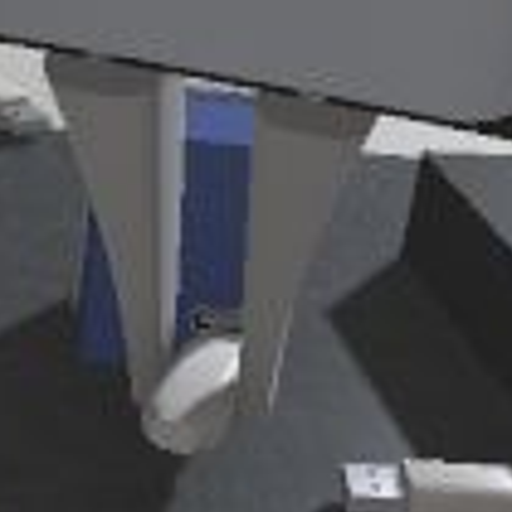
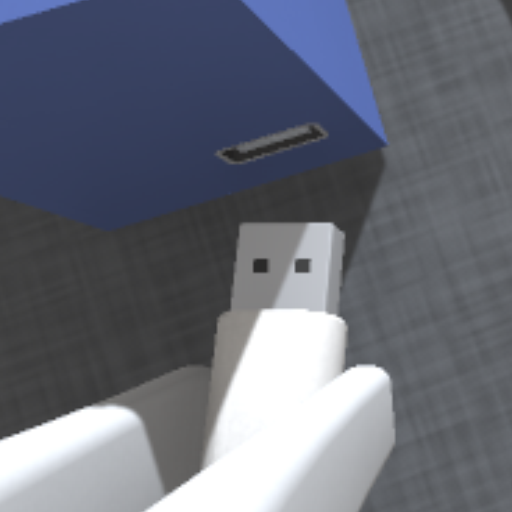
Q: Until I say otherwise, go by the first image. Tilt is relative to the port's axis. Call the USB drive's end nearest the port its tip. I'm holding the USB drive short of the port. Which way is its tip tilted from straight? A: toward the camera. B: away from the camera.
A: B

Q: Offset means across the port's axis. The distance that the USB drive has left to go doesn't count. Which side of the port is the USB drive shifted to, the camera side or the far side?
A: The camera side, 1.5 mm.

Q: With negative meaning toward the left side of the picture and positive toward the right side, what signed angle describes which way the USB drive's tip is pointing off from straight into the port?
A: +14.9°
